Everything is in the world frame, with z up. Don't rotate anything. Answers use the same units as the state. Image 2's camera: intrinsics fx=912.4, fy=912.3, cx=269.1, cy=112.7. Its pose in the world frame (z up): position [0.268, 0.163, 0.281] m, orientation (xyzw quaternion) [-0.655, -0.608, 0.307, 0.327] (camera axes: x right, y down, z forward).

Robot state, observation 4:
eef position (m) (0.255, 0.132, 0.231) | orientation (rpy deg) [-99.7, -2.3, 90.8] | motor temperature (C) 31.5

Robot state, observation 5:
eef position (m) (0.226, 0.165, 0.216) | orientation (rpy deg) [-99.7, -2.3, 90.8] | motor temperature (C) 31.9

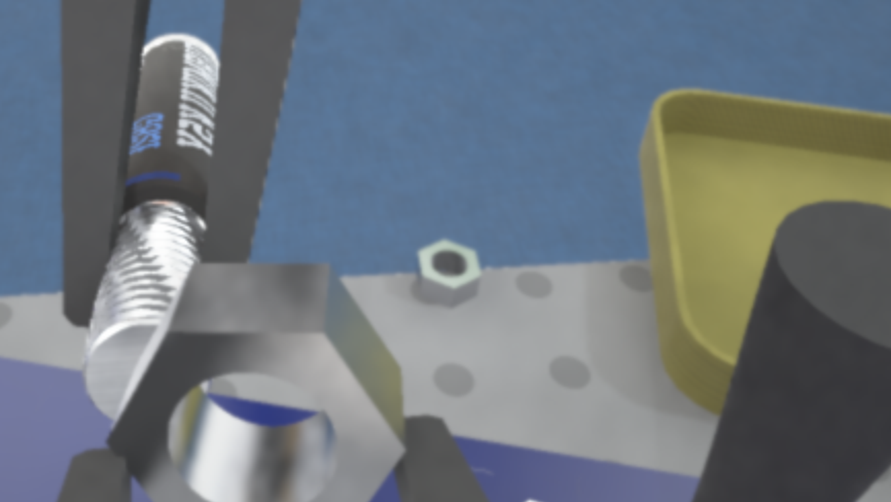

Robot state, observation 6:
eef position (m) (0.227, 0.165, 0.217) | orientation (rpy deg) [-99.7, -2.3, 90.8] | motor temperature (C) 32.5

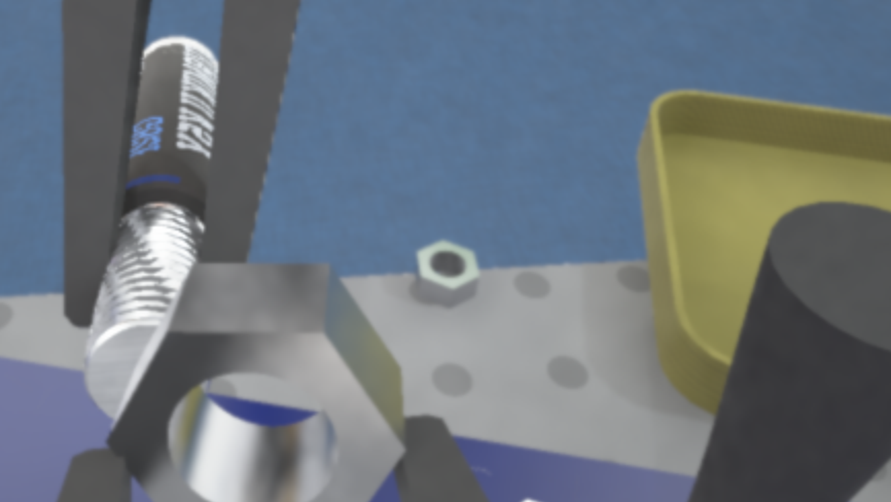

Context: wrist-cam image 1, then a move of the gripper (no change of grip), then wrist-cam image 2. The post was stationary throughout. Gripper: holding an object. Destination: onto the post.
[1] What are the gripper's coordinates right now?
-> (0.227, 0.165, 0.217)
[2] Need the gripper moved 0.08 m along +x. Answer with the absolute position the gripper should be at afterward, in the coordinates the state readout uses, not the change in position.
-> (0.307, 0.165, 0.217)
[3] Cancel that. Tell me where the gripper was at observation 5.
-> (0.226, 0.165, 0.216)
